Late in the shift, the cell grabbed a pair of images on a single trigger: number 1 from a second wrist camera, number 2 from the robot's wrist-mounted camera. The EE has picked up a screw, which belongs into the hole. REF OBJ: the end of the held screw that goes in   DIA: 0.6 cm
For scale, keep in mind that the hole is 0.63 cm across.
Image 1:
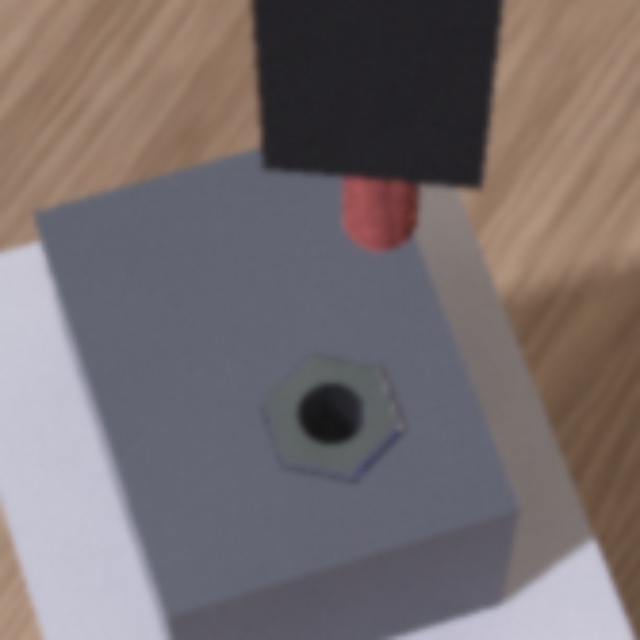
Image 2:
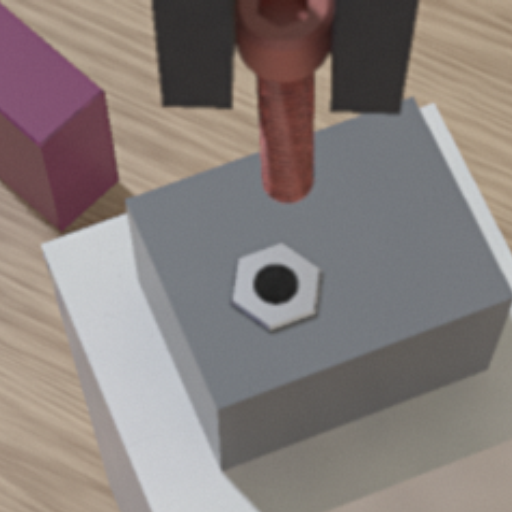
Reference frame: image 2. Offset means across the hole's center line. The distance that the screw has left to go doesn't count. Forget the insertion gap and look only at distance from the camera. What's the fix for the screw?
Move it away from the camera.
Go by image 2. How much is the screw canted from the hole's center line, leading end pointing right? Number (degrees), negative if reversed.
2
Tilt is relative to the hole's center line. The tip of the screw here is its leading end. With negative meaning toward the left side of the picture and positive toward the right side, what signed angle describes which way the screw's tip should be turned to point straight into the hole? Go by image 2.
-2°
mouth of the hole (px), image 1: (331, 413)
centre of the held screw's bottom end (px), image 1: (380, 218)
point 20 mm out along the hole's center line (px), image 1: (329, 298)
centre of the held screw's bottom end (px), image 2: (288, 181)
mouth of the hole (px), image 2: (275, 284)
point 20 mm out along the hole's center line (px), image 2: (278, 202)
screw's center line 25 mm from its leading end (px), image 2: (284, 34)
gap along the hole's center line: 31 mm
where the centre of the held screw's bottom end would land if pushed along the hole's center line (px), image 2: (282, 310)
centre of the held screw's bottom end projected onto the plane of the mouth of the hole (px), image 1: (374, 407)
